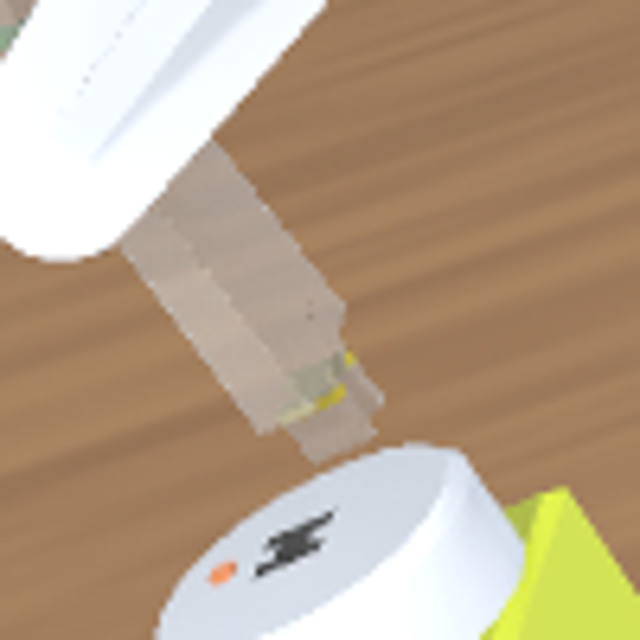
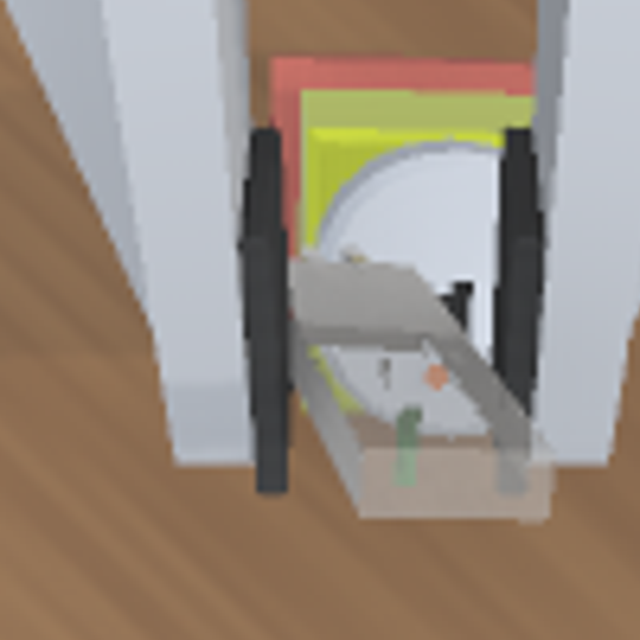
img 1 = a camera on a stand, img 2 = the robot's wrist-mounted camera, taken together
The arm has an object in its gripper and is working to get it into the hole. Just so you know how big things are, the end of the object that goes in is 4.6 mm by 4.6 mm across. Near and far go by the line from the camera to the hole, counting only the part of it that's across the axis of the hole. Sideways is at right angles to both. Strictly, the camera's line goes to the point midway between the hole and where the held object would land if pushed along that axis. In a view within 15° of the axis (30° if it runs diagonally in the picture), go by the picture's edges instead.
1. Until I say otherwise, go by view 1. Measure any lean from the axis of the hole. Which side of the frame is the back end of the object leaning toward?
Left
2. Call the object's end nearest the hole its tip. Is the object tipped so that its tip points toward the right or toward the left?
Its tip points toward the right.
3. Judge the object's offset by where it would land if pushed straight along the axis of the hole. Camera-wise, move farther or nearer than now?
Nearer
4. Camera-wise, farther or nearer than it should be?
Farther
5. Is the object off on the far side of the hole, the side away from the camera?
Yes
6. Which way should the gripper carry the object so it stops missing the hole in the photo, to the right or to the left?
It should carry it to the left.
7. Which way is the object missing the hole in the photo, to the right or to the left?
It's missing it to the right.
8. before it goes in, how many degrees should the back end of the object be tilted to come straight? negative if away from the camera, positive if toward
-5°
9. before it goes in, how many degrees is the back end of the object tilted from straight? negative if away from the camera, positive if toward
+5°
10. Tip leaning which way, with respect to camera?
Away from the camera.
